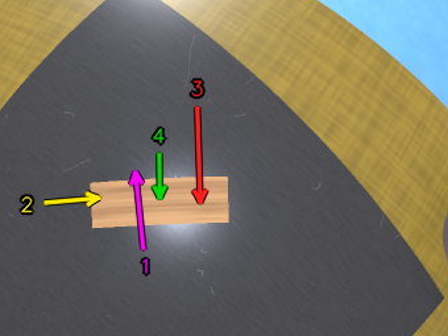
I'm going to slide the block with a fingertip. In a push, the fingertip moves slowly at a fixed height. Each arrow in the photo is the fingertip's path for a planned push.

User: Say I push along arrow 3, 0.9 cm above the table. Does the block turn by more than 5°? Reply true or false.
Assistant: true
